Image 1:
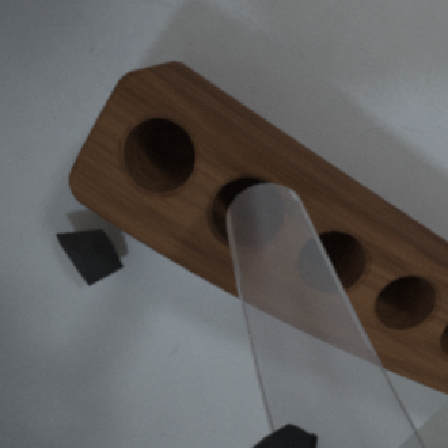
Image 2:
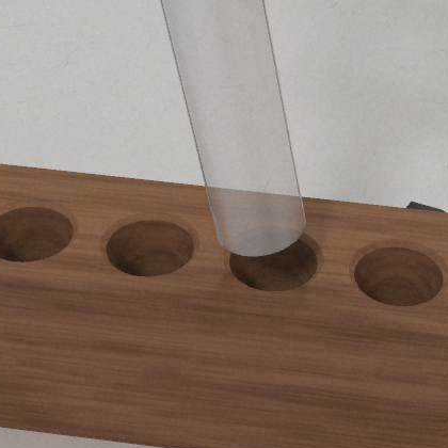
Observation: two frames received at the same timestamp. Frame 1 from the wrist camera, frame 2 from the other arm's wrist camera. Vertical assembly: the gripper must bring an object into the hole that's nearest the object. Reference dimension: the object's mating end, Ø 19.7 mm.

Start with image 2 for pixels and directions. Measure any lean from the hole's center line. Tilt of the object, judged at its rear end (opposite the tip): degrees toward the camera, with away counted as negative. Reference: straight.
-4.7°
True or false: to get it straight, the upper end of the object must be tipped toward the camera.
True
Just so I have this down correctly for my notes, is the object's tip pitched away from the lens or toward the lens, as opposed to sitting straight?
Toward
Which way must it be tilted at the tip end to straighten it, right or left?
left
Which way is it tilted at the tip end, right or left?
right
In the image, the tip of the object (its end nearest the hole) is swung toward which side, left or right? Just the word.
right
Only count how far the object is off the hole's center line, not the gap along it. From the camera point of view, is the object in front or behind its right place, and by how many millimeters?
In front, 5.5 mm
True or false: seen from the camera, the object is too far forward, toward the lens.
True
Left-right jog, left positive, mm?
-2.6 mm
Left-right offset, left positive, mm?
2.6 mm
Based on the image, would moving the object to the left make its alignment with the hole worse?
Yes
